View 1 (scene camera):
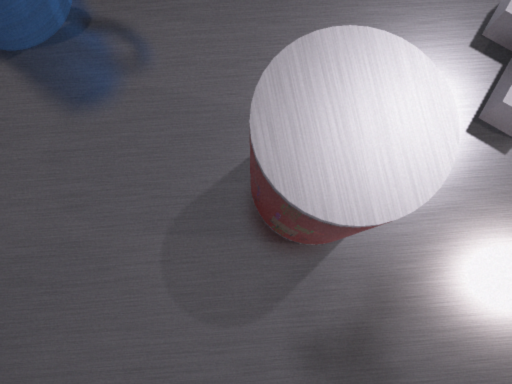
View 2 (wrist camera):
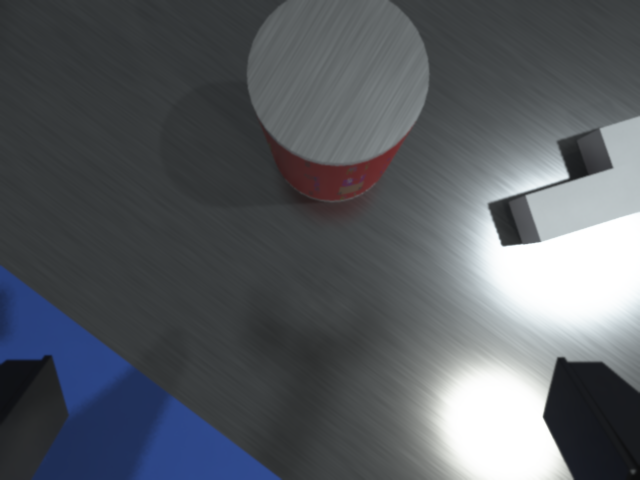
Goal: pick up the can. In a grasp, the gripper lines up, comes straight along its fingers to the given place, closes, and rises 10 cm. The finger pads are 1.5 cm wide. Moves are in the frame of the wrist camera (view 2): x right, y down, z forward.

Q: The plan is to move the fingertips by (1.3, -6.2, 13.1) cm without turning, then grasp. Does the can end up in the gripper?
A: No
